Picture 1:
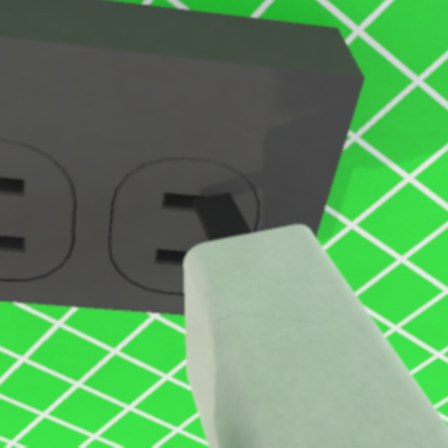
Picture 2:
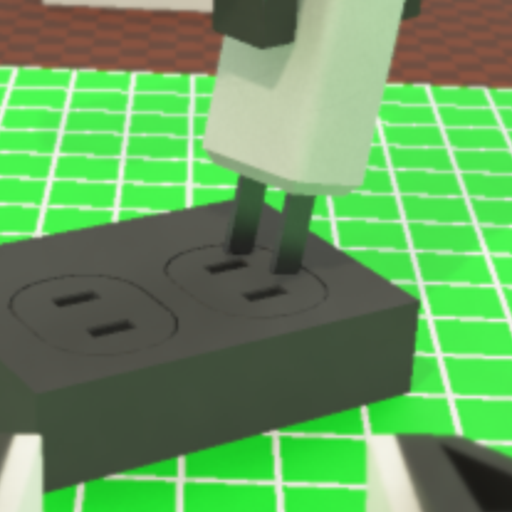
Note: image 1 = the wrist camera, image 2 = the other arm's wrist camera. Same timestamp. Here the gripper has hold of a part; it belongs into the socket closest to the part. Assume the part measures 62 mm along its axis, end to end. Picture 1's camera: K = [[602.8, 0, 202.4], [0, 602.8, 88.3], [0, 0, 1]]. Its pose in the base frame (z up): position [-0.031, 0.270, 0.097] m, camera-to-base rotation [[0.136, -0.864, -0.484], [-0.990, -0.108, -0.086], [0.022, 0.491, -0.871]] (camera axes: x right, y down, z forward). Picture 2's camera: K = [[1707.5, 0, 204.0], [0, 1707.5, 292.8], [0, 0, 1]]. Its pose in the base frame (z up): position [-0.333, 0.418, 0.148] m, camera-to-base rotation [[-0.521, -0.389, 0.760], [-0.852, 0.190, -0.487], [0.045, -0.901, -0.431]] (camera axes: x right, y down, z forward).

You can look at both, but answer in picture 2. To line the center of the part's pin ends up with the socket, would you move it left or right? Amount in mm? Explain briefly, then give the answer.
Tip at [260, 263], socket at [245, 279]
Gap along the axis ≈ 1.3 mm
Pushed straight in, it lands at [259, 270]
Its miss has a component of 13.4 px right
Scale that way ≈ 5.53 px/mm
Offset = 13.4 / 5.53 = 2.4 mm
So: left, 2.4 mm
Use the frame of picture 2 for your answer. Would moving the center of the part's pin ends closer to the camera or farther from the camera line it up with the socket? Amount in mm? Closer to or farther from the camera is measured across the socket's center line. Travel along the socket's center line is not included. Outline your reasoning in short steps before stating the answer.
Picture 2: tip at [260, 263], socket at [245, 279]
Picture 1: tip at [210, 228], socket at [182, 231]
Let g be the gap along the axis, d the offset away from picture 2's camera, and s the offset to the right in picture 2
s ≈ 2.4 mm
In picture 2 it looks 3.0 mm out along the axis: 0.91 g + 0.42 d = 3.0
In picture 1 it looks -0.4 mm out along the axis: 0.68 g - 0.55 d + 0.48 s = -0.4
Solving: g = 1.3 mm, d = 4.4 mm
So: closer, 4.4 mm
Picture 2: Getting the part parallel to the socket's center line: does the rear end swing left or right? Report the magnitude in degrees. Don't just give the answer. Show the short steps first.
Tip at [260, 263]
30 mm back along its center line: [295, 101]
If it were straight, that would be at [270, 106]
The difference has a component of 24.8 px right
At about 5.69 px/mm, that's 24.8 / 5.69 = 4.4 mm
Its rear end leans asin(4.4 / 30) = 8° that way, so its tip points left
So: left, 8°
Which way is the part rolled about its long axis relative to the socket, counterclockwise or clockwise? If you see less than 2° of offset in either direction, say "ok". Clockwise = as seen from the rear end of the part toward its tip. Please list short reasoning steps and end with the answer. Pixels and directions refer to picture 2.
Across its tip, its midline runs from [234, 252] to [286, 274]
Matched to the socket, that would run from [238, 252] to [282, 274]
So it's rolled about 8° counterclockwise
So: counterclockwise
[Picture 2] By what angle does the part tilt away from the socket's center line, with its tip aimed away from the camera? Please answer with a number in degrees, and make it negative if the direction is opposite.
-13
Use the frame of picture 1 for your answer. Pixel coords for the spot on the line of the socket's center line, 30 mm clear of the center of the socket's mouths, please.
[181, 393]
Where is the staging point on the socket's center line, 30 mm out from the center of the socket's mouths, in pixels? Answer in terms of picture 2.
[255, 121]
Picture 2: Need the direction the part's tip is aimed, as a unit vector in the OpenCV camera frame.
[-0.20, 0.95, 0.22]
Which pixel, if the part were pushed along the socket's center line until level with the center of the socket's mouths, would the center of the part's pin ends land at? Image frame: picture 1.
[210, 223]
